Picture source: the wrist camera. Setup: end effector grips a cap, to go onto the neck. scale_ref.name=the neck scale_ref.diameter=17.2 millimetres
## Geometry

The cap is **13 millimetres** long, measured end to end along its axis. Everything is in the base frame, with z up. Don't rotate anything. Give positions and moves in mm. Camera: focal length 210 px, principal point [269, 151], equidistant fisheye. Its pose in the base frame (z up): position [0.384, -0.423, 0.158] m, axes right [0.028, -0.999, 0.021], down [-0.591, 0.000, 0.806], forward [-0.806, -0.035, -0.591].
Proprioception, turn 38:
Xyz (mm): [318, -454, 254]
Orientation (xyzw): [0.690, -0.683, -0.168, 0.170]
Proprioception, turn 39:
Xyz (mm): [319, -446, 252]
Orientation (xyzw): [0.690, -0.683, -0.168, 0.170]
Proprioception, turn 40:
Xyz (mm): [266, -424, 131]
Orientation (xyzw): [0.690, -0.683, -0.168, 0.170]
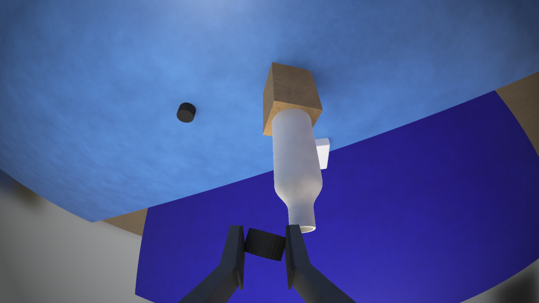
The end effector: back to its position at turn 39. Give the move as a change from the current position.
[53, -22, 121]
